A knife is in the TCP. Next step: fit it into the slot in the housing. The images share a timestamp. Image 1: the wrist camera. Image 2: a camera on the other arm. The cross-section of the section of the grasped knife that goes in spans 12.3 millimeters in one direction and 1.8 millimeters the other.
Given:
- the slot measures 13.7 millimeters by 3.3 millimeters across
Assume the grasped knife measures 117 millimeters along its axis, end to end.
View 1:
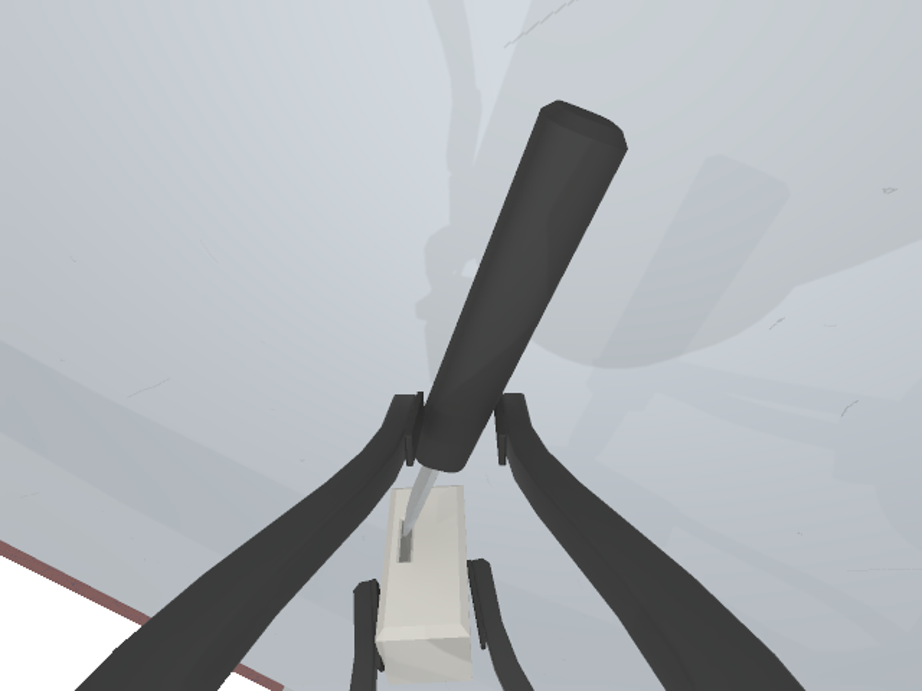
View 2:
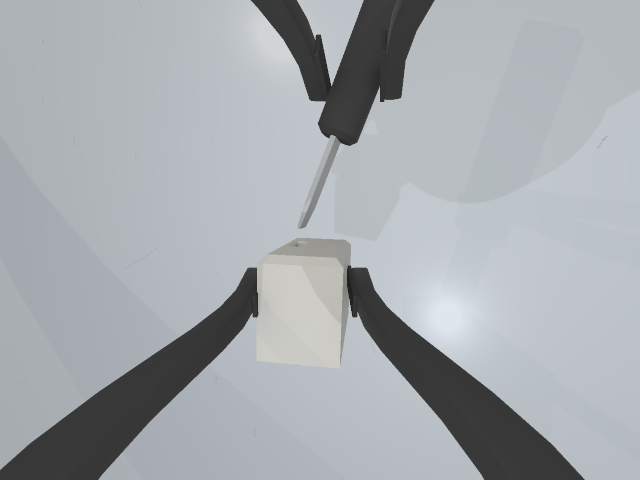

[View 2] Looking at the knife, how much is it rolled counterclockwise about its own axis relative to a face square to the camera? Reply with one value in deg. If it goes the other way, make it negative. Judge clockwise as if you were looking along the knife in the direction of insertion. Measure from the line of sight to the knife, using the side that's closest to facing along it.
-11
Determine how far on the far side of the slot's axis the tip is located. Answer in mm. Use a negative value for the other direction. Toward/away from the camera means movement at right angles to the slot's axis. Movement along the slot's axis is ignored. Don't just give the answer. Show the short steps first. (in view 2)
View 2: tip at (301, 227), slot at (298, 243)
View 1: tip at (406, 521), slot at (405, 538)
Let g be the gap along the axis, d the offset away from view 2's camera, and s the offset to the right in view 2
s ≈ 0.9 mm
In view 2 it looks 6.0 mm out along the axis: 0.99 g + 0.14 d = 6.0
In view 1 it looks 4.5 mm out along the axis: 0.54 g + 0.84 d - 0.02 s = 4.5
Solving: g = 5.8 mm, d = 1.6 mm
Final answer: 1.6
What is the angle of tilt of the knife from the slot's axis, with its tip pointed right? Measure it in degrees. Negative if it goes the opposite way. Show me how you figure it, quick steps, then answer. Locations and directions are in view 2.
Tip at (301, 227)
50 mm back along its center line: (354, 92)
If it were straight, that would be at (304, 84)
The difference has a component of 48.8 px right
At about 2.9 px/mm, that's 48.8 / 2.9 = 16.8 mm
Its tail end leans asin(16.8 / 50) = 20° that way, so its tip points left
Final answer: -20
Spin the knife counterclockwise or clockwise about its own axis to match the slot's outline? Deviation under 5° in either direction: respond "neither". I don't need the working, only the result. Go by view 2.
neither
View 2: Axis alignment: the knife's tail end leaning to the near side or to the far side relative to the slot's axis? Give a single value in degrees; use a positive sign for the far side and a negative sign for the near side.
-5
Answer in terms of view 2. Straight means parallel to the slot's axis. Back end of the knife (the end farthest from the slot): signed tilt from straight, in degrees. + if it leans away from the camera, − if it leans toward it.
-5°
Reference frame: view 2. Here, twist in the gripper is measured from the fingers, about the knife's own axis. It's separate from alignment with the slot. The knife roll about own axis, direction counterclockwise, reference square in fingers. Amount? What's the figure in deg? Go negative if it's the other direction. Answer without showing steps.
0
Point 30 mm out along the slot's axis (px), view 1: (394, 474)
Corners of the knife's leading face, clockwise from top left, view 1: (406, 508), (409, 508), (405, 536), (402, 536)
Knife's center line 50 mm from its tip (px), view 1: (457, 406)
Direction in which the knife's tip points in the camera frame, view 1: [-0.31, 0.76, 0.56]
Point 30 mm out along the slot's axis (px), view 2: (300, 159)
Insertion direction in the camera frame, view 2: [-0.03, 0.99, 0.13]
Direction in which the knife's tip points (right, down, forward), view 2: [-0.37, 0.91, 0.18]
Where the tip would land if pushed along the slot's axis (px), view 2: (301, 243)
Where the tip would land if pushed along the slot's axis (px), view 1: (408, 533)
